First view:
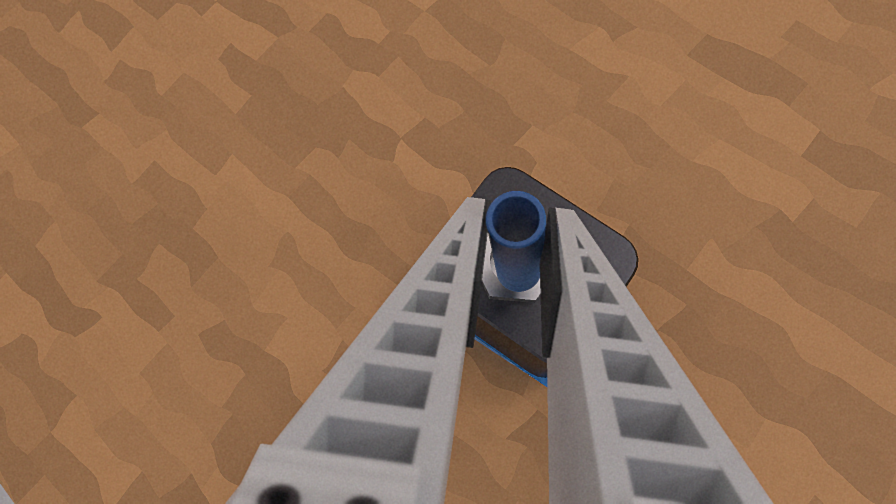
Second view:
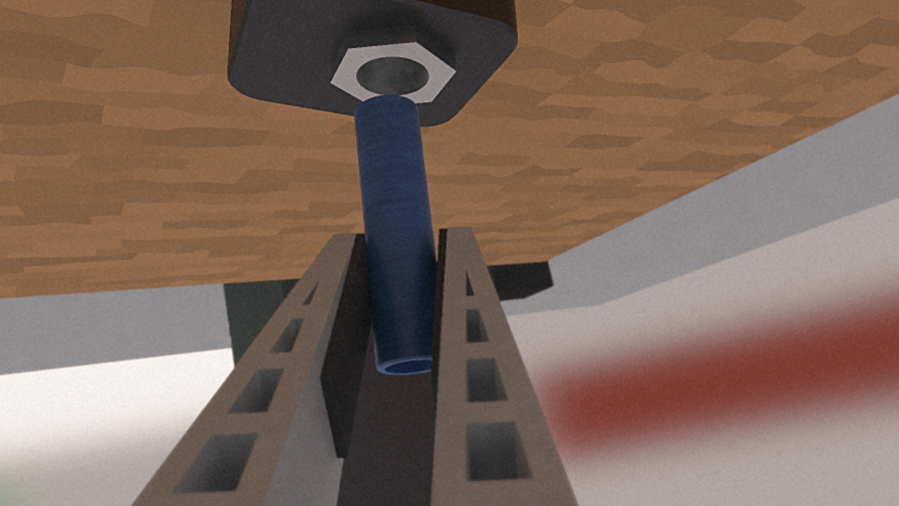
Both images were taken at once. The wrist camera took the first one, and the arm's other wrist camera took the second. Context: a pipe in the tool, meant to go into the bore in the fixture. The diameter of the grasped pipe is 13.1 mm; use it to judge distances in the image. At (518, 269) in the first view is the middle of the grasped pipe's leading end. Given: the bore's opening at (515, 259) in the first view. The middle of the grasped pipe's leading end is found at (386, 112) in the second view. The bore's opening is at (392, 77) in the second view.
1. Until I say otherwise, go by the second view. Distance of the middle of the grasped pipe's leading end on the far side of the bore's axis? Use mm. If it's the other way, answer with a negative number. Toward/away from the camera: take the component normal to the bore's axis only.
-5.9
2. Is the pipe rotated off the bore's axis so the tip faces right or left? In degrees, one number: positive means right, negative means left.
-5
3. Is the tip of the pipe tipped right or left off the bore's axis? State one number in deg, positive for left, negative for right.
+5
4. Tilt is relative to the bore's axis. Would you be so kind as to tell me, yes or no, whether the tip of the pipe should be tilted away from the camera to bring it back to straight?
No
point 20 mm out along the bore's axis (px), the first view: (520, 241)
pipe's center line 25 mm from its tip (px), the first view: (517, 249)
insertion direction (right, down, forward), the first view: [0.02, 0.27, 0.96]
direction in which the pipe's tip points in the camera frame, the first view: [0.11, 0.23, 0.97]
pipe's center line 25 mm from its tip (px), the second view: (398, 224)
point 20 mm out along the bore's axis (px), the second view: (394, 160)
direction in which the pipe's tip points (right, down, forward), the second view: [-0.12, -0.93, 0.35]
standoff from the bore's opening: 12.0 mm
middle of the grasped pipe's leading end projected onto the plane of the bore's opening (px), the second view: (385, 62)
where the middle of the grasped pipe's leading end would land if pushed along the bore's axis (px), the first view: (515, 279)
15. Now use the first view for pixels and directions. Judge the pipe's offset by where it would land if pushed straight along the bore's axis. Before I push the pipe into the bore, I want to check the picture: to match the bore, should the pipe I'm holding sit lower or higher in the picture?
higher
